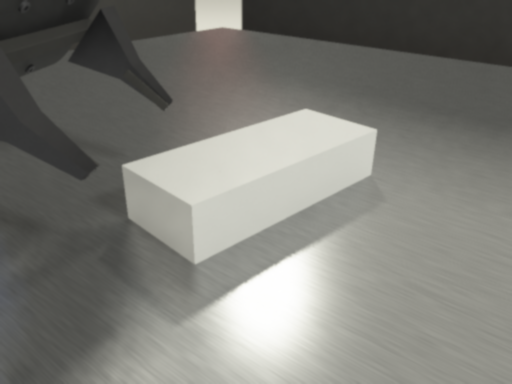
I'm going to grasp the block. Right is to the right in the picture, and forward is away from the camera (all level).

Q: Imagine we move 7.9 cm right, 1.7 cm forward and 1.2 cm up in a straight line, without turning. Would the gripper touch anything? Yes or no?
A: No
